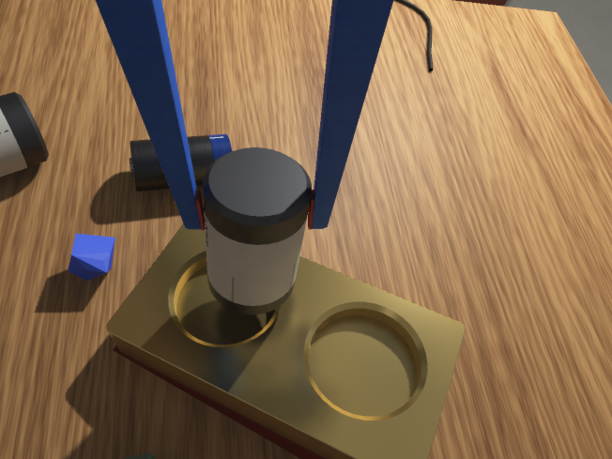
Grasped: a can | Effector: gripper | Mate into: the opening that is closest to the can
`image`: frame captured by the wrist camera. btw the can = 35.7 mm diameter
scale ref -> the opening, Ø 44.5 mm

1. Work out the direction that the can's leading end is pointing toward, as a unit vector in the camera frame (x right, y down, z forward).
[-0.08, 0.64, 0.77]
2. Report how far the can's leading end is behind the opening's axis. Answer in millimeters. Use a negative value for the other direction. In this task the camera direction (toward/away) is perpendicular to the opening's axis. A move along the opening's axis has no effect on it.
0
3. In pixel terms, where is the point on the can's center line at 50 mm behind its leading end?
[257, 195]
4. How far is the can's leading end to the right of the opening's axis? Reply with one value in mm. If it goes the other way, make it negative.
11
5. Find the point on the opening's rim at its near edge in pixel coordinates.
[230, 342]
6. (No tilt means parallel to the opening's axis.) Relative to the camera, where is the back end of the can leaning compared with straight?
Away from the camera
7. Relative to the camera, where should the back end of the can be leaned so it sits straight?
Toward the camera
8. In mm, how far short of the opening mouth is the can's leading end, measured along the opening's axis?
8 mm
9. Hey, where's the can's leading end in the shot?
[251, 279]
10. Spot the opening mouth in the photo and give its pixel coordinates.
[225, 293]
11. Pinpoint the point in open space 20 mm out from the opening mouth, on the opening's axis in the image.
[221, 268]
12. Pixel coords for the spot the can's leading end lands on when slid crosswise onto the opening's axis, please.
[224, 283]
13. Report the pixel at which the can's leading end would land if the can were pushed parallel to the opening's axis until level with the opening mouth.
[252, 289]
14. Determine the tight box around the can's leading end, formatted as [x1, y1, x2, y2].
[213, 249, 289, 312]
